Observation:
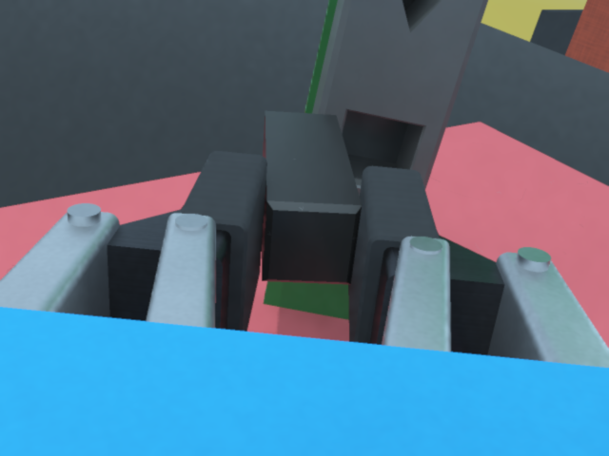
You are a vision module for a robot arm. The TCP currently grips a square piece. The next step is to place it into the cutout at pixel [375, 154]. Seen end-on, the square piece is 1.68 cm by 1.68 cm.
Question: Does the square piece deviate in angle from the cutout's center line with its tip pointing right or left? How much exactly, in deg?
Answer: left, 5°
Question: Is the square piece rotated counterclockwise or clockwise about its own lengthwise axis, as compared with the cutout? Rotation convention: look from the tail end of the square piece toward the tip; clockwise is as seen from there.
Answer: counterclockwise
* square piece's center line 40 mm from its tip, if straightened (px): (289, 225)
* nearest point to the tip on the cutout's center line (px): (377, 163)
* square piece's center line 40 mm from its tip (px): (308, 223)
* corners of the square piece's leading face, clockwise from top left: (269, 114), (330, 117), (324, 173), (266, 170)
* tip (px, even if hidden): (297, 144)
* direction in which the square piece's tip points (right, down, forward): [-0.05, -0.48, 0.87]
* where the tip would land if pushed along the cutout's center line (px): (298, 136)
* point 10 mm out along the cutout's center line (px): (378, 171)
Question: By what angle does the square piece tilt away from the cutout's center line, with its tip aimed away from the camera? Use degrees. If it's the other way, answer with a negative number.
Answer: 0
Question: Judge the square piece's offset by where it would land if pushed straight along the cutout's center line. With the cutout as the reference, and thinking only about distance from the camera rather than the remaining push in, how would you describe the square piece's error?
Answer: Closer to the camera than the target
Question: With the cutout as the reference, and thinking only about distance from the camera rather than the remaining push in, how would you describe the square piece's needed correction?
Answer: Further from the camera
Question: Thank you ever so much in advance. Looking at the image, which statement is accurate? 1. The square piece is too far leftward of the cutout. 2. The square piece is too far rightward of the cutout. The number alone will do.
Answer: 1
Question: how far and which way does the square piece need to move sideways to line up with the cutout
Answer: 19 mm right
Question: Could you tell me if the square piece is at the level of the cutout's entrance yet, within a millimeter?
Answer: no
